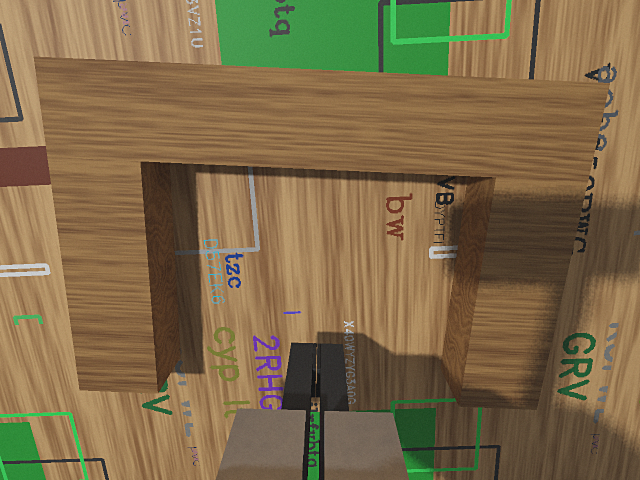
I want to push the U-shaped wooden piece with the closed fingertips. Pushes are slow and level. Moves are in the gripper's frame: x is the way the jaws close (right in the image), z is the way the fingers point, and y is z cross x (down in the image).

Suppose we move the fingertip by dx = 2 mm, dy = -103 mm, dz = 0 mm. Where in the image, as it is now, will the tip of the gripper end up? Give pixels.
(331, 49)

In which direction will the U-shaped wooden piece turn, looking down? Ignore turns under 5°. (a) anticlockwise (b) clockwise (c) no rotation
c
